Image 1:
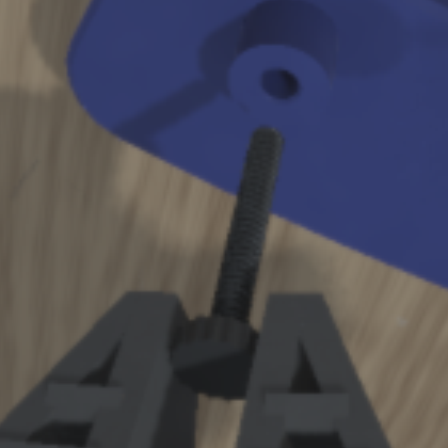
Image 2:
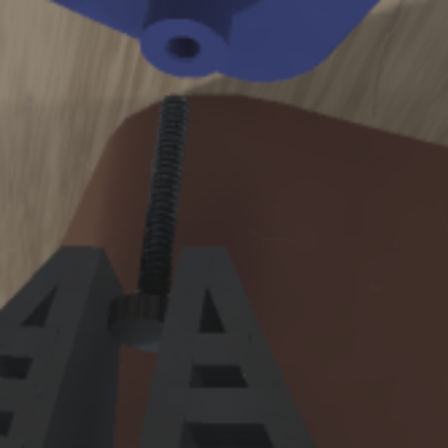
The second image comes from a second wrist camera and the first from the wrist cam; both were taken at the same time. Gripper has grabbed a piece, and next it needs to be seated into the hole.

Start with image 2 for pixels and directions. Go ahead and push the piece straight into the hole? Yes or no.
Yes. It's lined up and straight, so push it straight in.
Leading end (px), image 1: [267, 138]
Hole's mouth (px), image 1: [279, 86]
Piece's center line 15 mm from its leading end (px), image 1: [240, 262]
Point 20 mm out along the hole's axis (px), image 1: [244, 241]
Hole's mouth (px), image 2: [183, 49]
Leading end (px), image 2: [176, 102]
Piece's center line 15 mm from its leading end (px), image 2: [160, 229]
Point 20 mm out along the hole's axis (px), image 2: [162, 210]
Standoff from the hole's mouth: 7 mm
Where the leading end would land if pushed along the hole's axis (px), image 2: [183, 48]
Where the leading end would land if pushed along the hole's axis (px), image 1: [279, 87]
